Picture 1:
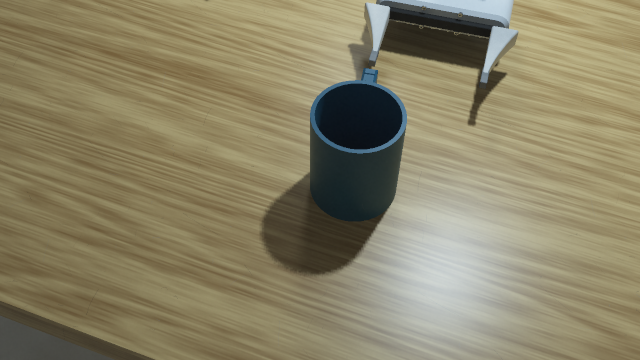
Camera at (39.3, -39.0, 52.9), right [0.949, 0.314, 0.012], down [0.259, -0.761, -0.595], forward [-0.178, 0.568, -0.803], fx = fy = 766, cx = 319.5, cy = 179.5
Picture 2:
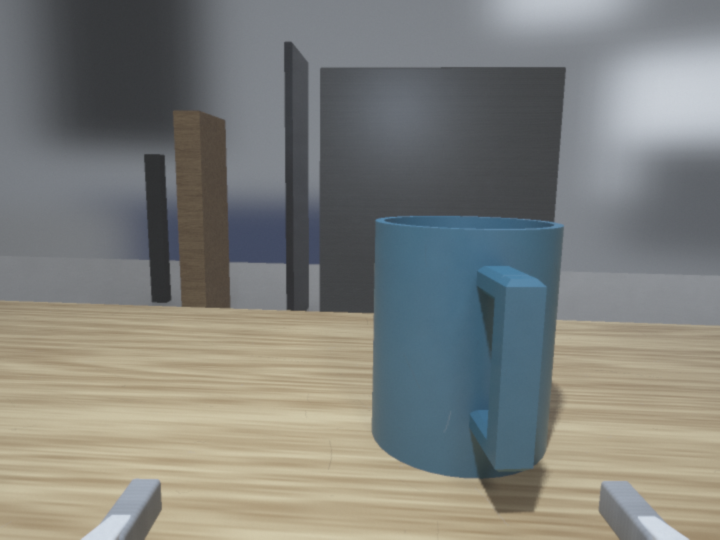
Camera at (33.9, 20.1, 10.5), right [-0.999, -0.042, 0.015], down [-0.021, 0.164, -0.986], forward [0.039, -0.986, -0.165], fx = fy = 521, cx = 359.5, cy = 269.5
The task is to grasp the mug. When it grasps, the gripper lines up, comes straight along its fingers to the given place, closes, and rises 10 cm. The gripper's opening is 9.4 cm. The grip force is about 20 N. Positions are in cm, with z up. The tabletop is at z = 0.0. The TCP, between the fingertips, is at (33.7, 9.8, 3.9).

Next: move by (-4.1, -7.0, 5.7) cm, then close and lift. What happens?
The fingers miss it, and close on air.

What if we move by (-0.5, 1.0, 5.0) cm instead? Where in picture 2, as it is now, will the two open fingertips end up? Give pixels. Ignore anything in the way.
(155, 272) and (674, 278)

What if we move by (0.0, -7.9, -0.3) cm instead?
(253, 375) and (509, 377)
